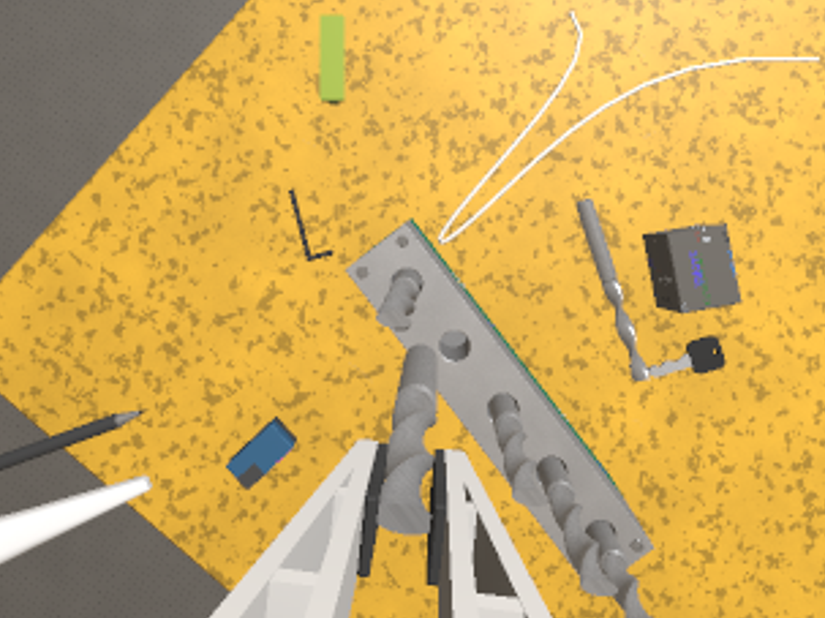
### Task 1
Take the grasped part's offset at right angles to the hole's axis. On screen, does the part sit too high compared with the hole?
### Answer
Yes
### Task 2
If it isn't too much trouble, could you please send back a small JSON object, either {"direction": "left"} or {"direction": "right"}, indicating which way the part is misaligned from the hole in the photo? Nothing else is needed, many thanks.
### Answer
{"direction": "left"}
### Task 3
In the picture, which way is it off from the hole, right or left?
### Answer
left
